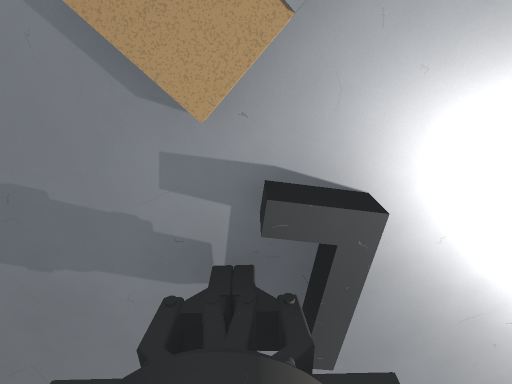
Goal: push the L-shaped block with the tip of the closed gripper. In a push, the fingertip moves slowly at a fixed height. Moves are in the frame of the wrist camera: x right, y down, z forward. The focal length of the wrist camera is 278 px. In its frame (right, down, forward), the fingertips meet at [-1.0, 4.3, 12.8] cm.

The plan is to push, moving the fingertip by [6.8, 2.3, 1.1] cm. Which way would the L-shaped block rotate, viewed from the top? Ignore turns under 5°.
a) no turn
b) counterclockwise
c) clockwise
b

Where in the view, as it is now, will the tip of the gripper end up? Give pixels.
[372, 325]

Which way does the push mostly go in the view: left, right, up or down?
right

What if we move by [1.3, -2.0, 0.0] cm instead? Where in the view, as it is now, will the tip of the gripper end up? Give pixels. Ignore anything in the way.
[263, 242]

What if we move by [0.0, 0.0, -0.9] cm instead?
[233, 292]
